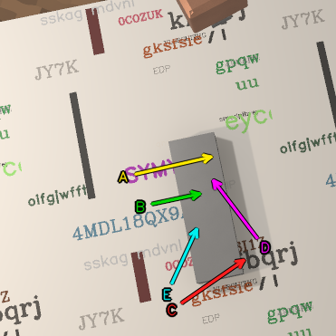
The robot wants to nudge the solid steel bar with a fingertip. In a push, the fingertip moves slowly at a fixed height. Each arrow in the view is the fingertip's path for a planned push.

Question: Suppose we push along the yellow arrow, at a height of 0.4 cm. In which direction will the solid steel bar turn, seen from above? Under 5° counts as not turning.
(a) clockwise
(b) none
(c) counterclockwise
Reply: a
